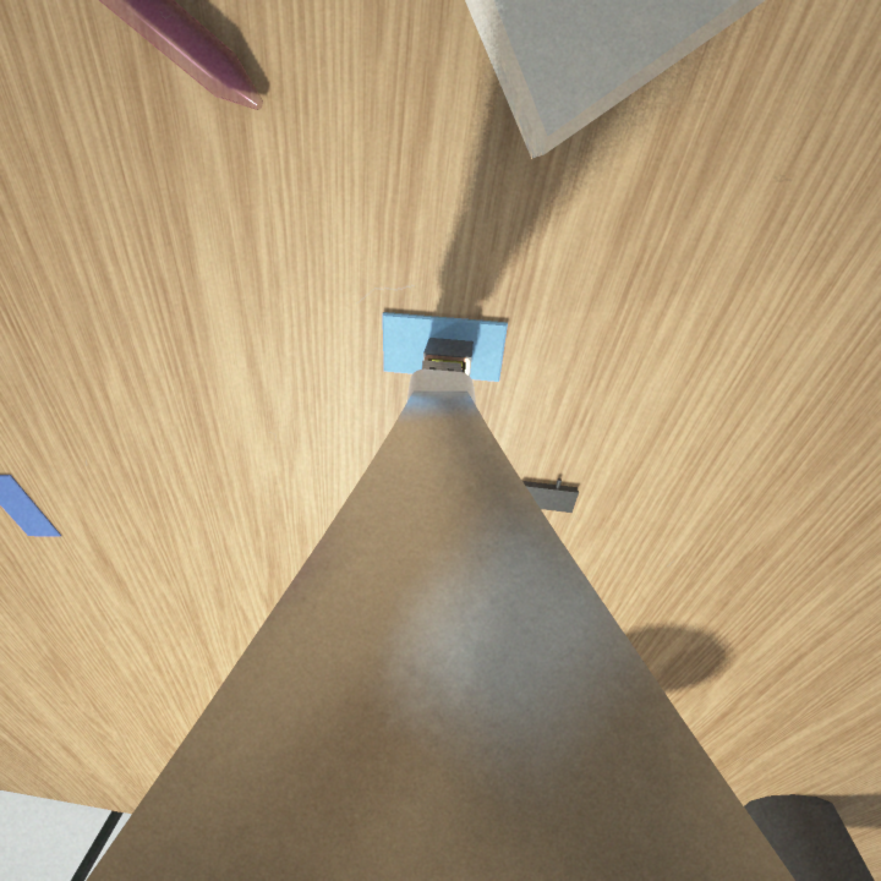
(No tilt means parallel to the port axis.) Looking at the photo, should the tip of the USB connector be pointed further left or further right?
It should be pointed further right.
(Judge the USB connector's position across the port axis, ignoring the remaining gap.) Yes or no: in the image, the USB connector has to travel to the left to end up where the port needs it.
No
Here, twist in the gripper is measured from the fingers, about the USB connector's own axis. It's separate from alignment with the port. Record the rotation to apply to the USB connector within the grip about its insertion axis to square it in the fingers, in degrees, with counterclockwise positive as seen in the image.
+5°
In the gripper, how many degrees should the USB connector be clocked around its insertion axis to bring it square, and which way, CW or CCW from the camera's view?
5° CCW
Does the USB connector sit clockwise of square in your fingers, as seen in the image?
Yes
